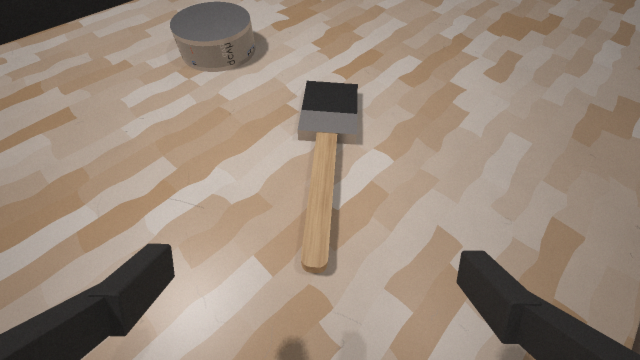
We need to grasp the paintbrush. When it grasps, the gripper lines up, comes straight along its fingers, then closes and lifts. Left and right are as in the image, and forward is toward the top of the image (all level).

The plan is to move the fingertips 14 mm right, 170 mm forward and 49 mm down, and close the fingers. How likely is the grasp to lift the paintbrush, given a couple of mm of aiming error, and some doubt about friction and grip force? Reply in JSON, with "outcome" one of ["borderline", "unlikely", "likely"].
{"outcome": "unlikely"}

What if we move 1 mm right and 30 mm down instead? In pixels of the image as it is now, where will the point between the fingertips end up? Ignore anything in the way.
(317, 285)

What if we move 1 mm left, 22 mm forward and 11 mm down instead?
(313, 224)
